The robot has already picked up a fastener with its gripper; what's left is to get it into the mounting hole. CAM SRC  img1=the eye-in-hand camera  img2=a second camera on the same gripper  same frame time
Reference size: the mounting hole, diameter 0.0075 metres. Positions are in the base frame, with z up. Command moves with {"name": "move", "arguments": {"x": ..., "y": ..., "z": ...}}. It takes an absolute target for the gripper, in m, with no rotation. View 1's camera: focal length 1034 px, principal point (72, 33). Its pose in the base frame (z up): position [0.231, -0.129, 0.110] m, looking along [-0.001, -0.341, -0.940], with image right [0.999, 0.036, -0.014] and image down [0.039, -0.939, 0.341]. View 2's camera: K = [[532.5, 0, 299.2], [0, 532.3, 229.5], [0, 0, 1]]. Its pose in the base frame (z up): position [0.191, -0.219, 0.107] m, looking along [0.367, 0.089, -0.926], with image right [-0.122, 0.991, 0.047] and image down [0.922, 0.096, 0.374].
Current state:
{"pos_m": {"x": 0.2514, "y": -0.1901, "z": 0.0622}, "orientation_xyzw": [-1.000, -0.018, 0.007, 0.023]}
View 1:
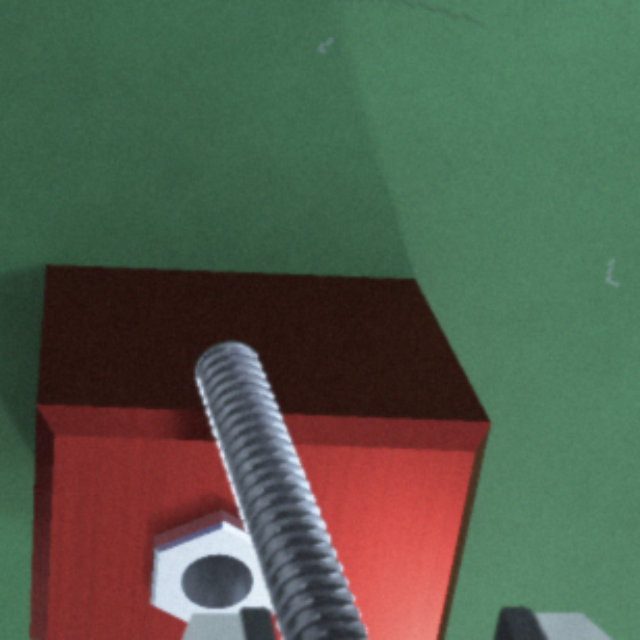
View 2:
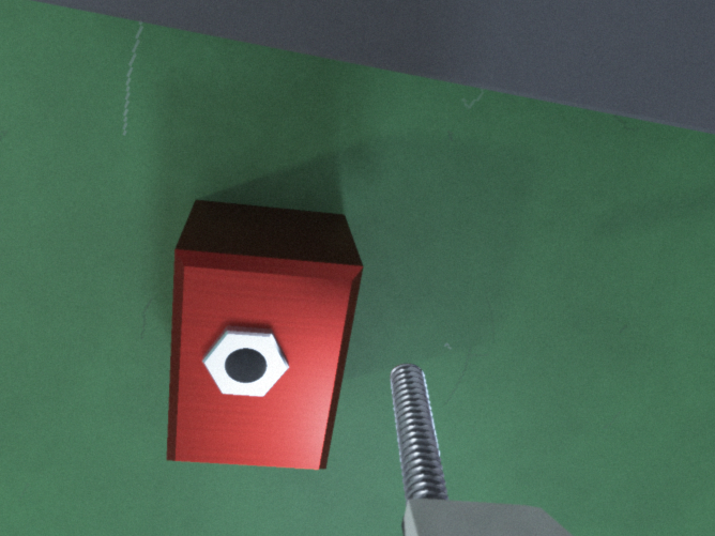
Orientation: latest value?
[-1.000, -0.018, 0.007, 0.023]
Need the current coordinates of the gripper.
{"x": 0.2514, "y": -0.1901, "z": 0.0622}
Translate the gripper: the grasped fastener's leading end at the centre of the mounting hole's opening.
{"name": "move", "arguments": {"x": 0.2532, "y": -0.2181, "z": 0.0607}}
